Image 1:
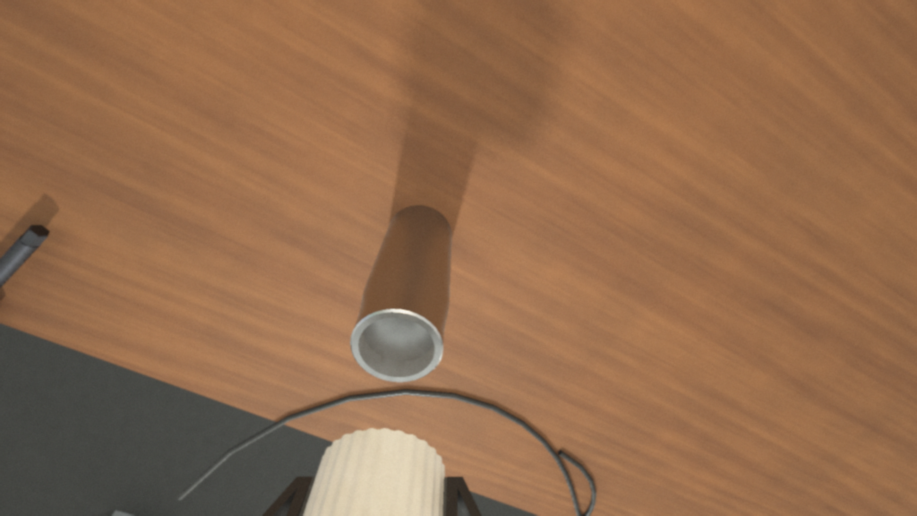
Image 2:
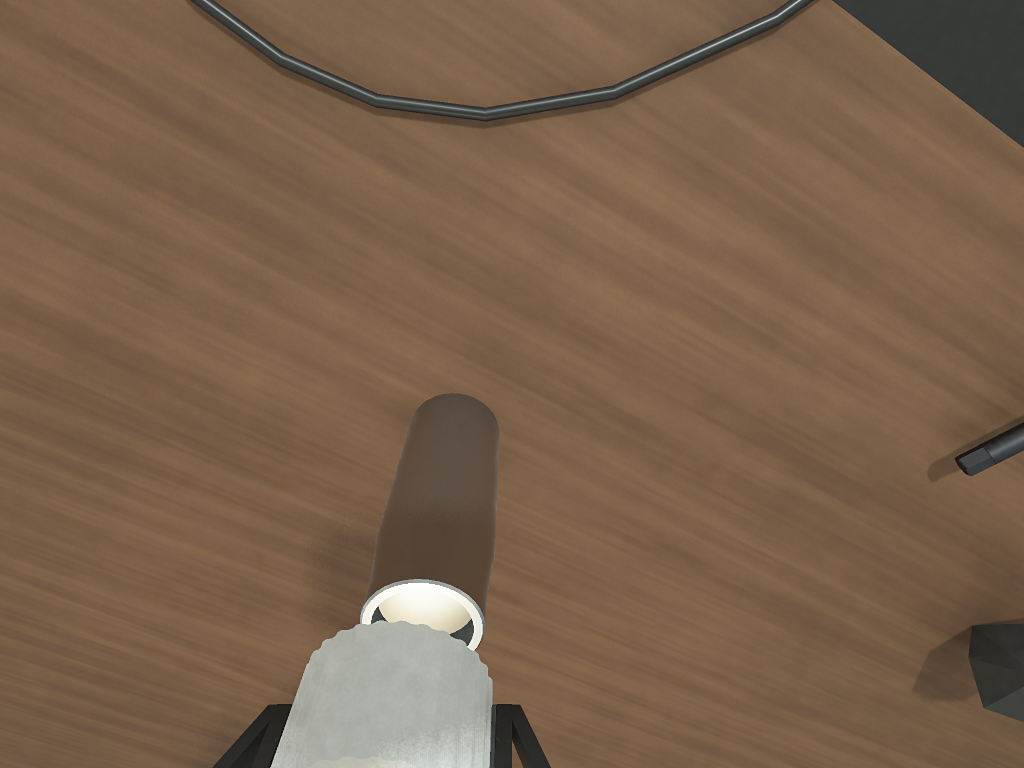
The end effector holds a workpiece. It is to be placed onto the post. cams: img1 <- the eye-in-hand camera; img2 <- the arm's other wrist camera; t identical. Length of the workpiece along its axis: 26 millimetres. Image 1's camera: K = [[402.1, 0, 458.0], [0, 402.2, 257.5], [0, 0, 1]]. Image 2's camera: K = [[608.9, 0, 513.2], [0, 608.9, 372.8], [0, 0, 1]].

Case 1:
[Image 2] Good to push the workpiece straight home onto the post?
No. Move the workpiece 0.003 m right and 0.020 m to the far side. Then slide it straight on.
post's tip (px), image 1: [396, 348]
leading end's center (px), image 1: [383, 470]
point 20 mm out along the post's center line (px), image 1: [388, 390]
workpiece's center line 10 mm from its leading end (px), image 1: [377, 502]
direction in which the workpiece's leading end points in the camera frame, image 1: [0.00, -0.46, 0.89]
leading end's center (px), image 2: [399, 687]
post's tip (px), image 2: [422, 627]
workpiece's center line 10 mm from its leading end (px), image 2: [390, 735]
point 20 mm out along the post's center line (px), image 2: [411, 696]
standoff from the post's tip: 0.033 m
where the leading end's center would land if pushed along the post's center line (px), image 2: [421, 569]
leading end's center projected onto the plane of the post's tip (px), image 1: [397, 390]
